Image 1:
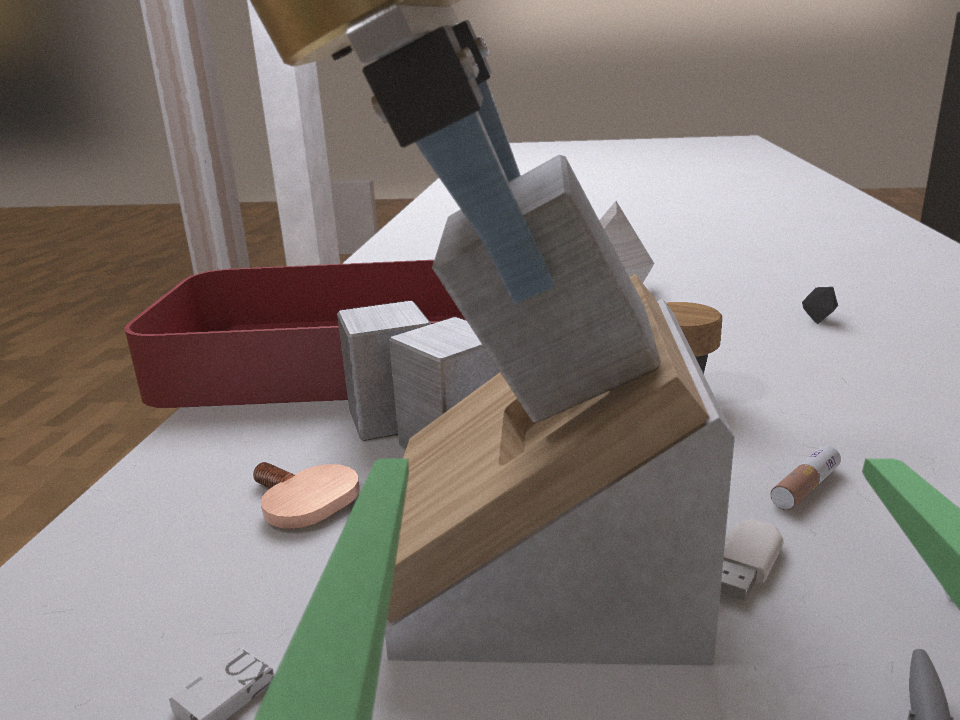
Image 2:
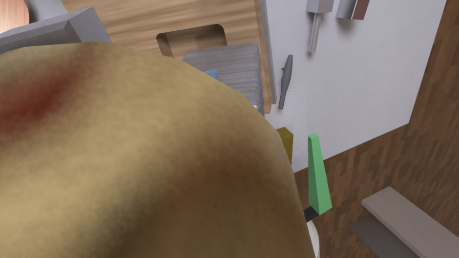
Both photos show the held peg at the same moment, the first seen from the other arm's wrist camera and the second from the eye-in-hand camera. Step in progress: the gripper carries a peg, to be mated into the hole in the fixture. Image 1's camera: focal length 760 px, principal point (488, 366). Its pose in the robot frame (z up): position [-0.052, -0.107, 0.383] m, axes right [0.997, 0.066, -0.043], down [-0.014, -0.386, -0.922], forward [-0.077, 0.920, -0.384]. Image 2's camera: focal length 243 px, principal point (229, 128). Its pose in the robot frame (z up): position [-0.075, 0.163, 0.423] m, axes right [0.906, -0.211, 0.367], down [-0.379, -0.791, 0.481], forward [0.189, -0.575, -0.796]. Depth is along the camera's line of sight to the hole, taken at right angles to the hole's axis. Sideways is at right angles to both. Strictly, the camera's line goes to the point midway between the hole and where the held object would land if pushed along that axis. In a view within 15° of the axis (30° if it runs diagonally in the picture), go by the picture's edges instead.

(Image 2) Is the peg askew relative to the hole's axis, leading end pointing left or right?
left

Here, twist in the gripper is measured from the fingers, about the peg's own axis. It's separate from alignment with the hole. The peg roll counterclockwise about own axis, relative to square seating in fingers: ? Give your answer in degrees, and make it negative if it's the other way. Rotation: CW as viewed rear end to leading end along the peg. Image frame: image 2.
-3

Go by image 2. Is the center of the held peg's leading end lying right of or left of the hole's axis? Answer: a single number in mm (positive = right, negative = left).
18.5

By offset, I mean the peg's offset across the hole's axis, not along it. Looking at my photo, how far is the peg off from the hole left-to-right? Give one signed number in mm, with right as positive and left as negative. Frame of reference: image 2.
+18.5 mm

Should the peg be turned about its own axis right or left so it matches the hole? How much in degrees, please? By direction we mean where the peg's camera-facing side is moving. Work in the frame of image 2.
3° left
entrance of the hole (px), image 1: (553, 399)
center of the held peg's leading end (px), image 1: (592, 363)
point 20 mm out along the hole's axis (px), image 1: (514, 353)
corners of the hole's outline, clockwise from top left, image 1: (504, 407), (603, 336), (614, 389), (497, 469)
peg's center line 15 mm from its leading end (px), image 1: (569, 324)
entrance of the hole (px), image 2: (197, 65)
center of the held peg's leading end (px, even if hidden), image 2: (226, 78)
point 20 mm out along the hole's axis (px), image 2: (184, 80)
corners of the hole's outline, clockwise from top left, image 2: (154, 34), (222, 22), (237, 93), (178, 97)
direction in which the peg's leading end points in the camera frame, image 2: [0.07, -0.68, 0.73]
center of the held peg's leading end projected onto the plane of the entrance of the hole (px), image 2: (229, 74)
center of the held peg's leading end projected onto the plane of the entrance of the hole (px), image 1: (602, 376)

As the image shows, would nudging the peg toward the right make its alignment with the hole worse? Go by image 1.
Yes

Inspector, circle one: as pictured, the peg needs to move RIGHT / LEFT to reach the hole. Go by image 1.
Left

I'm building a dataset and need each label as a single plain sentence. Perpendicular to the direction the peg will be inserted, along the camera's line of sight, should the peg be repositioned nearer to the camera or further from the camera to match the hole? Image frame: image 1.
It should be repositioned further from the camera.

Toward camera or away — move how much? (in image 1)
12.0 mm away from the camera.
